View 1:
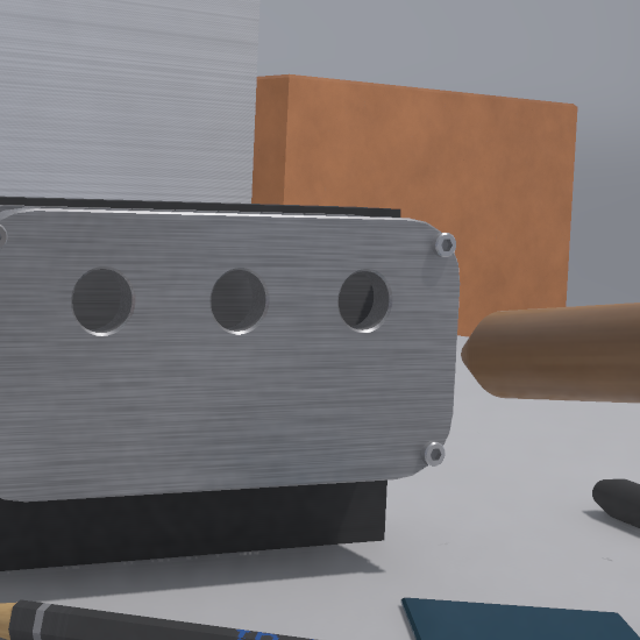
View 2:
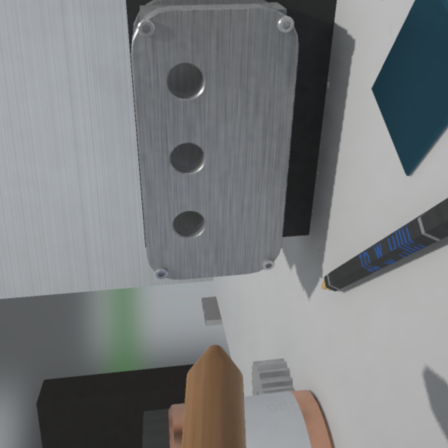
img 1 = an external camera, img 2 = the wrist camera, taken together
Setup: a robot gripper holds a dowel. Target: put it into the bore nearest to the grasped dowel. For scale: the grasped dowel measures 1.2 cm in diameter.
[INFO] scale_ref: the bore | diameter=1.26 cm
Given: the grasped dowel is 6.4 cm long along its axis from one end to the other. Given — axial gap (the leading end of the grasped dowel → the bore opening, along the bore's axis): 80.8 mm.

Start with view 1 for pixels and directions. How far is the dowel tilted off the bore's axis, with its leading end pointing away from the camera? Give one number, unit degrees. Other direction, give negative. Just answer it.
2.1

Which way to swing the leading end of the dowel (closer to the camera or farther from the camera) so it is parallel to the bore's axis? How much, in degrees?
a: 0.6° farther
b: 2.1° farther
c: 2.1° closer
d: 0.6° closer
c

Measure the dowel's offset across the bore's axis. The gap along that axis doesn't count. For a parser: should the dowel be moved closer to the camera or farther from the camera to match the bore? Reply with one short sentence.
It should be moved farther from the camera.

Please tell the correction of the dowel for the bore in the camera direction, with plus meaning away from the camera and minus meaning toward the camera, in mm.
+5.8 mm

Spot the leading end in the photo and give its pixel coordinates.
(472, 354)

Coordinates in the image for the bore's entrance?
(239, 301)

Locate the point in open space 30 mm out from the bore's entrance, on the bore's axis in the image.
(318, 317)

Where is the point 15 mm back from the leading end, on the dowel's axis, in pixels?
(544, 354)

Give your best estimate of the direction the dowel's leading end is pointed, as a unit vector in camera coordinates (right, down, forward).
[-0.35, 0.07, 0.93]

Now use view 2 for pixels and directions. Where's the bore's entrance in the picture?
(187, 159)

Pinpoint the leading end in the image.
(215, 350)

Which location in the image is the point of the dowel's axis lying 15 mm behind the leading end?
(214, 414)

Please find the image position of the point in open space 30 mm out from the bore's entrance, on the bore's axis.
(195, 203)

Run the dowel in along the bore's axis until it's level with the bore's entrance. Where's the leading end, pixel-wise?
(187, 172)

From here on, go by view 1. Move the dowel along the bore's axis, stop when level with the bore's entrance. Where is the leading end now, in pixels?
(214, 300)
